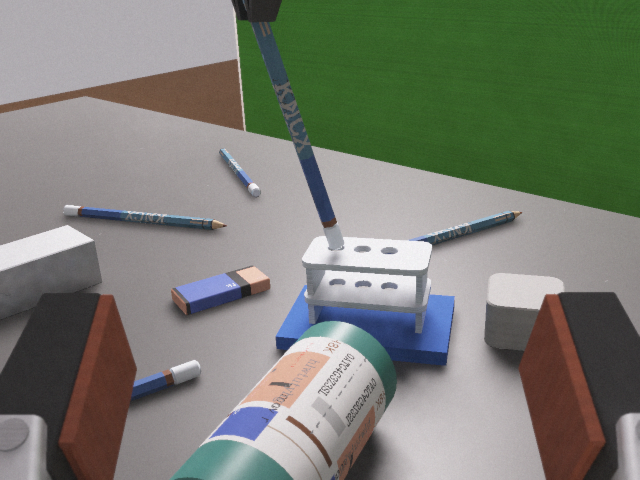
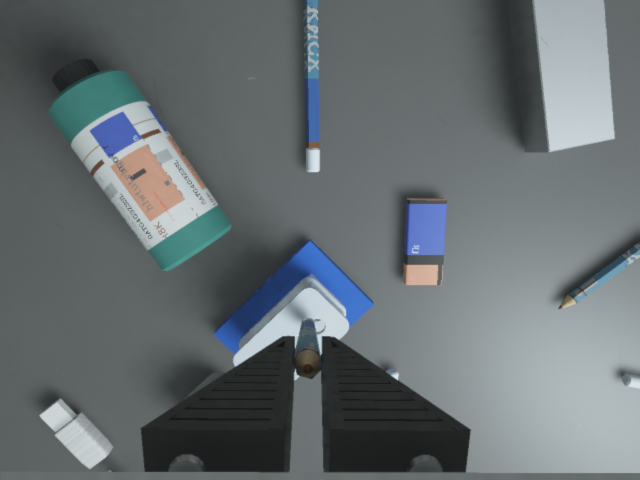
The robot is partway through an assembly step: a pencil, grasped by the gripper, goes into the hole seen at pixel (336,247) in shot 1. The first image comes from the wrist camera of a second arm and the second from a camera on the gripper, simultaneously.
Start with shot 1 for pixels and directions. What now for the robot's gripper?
Swing the pencil's back end 14 degrees to the right and 9 degrees away from the viewer, pivoting on its leading end. Shift the pencil 0.7 mm to the left and 4.8 mm away from the viewer. Then slide it straight in.
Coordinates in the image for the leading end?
(337, 246)
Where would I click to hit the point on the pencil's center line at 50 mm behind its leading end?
(306, 155)
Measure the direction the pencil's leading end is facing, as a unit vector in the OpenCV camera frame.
[0.29, 0.81, 0.52]
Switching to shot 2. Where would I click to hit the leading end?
(308, 325)
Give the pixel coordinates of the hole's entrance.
(317, 326)
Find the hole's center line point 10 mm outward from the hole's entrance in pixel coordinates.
(317, 334)
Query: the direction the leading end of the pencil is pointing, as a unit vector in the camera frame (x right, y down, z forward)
[-0.02, 0.11, 0.99]
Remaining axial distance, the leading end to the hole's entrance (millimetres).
2.9 mm
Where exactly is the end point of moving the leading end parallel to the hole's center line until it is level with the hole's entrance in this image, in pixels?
(308, 323)
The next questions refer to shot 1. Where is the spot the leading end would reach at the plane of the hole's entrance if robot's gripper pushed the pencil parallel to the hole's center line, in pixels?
(337, 251)
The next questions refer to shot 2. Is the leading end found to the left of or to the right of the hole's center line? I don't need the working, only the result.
left
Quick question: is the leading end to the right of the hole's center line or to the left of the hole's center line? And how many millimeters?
left, 4.4 mm
